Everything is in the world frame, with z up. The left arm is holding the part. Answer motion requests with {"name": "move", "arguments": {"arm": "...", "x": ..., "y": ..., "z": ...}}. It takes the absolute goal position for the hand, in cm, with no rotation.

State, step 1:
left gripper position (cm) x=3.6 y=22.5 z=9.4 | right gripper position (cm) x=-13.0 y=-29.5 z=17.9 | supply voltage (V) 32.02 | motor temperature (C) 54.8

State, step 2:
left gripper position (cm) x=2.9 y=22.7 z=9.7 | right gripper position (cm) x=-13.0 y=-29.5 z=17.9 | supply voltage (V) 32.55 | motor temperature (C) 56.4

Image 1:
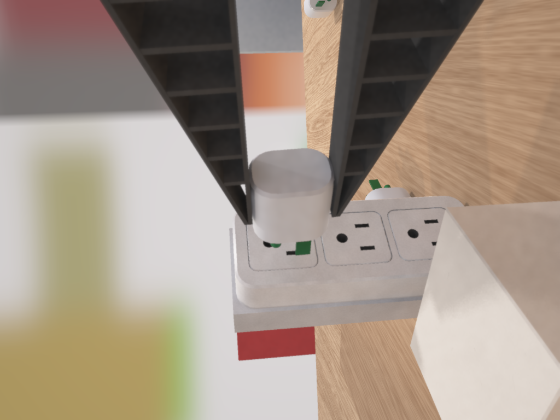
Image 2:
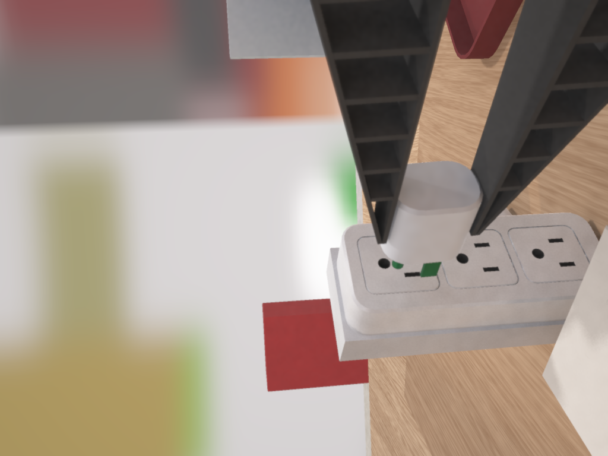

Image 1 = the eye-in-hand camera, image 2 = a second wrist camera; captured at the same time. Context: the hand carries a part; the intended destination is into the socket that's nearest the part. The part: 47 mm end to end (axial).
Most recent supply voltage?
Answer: 32.55 V
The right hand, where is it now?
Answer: x=-13.0 y=-29.5 z=17.9
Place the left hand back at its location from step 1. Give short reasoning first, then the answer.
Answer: Now at x=2.9 y=22.7 z=9.7
Move by x=0.7 y=-0.2 z=-0.3
x: 2.9 + 0.7 = 3.6
y: 22.7 - 0.2 = 22.5
z: 9.7 - 0.3 = 9.4
=> {"name": "move", "arguments": {"arm": "left", "x": 3.6, "y": 22.5, "z": 9.4}}
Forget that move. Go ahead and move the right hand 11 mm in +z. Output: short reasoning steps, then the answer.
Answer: Now at x=-13.0 y=-29.5 z=17.9
Move by x=0.0 y=0.0 z=1.1
x: -13.0 + 0.0 = -13.0
y: -29.5 + 0.0 = -29.5
z: 17.9 + 1.1 = 19.0
=> {"name": "move", "arguments": {"arm": "right", "x": -13.0, "y": -29.5, "z": 19.0}}
